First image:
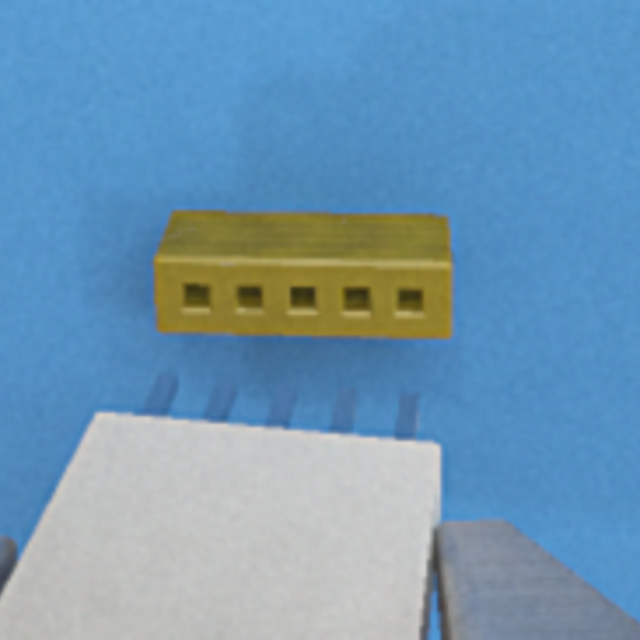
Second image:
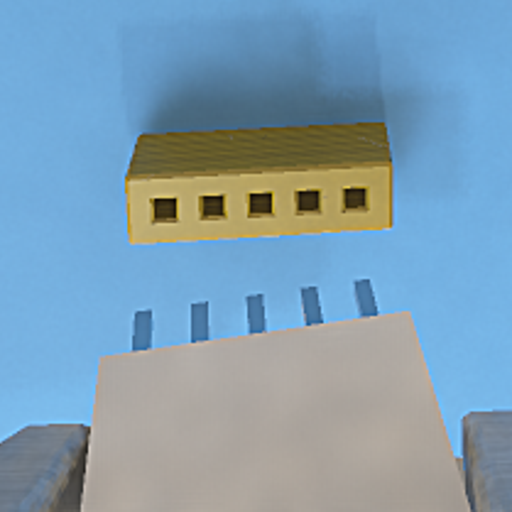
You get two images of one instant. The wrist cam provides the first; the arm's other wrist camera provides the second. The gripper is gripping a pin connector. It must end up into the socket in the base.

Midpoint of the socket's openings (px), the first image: (302, 300)
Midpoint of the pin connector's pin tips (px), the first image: (287, 391)
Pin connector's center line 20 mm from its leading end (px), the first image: (225, 597)
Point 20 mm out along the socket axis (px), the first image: (279, 456)
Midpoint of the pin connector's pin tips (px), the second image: (254, 302)
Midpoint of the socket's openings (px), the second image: (260, 204)
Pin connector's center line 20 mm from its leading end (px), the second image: (270, 480)
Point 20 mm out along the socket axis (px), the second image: (251, 338)
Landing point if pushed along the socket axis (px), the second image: (260, 213)
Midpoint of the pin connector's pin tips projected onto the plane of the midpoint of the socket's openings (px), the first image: (302, 290)

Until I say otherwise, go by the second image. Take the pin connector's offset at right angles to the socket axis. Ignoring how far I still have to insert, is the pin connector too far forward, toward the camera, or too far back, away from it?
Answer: It's too far back.

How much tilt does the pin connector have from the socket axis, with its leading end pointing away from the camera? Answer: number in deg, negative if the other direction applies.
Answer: +0.8

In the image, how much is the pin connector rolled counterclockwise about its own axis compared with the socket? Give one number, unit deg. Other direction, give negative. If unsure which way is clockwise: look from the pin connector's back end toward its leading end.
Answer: +0.6

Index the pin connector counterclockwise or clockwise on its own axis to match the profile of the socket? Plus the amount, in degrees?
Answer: Clockwise, 0.6°

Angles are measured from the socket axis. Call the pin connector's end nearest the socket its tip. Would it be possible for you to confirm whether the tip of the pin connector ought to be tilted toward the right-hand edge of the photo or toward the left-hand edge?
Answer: It ought to be tilted toward the right-hand edge.

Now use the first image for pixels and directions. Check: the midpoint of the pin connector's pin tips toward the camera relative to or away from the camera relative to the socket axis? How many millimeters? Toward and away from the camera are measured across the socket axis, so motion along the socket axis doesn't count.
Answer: Toward, 1 mm
